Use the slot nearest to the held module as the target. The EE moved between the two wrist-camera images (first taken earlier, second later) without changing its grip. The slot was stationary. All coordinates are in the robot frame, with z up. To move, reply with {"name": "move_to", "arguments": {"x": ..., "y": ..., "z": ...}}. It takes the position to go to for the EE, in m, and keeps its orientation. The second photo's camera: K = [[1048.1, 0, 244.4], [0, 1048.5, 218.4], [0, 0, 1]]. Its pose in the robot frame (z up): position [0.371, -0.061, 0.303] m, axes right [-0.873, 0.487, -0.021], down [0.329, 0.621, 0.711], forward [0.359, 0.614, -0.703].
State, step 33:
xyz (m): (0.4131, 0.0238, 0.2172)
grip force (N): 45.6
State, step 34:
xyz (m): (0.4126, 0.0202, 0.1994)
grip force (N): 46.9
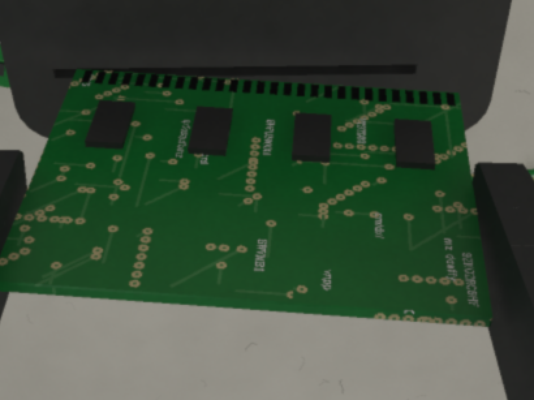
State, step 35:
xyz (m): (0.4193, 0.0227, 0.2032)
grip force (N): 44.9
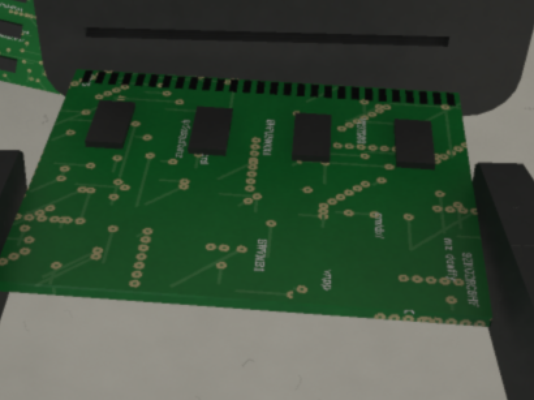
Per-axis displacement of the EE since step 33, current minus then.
(0.0062, -0.0011, -0.0140)
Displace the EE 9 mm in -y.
{"name": "move_to", "arguments": {"x": 0.4193, "y": 0.0137, "z": 0.2032}}
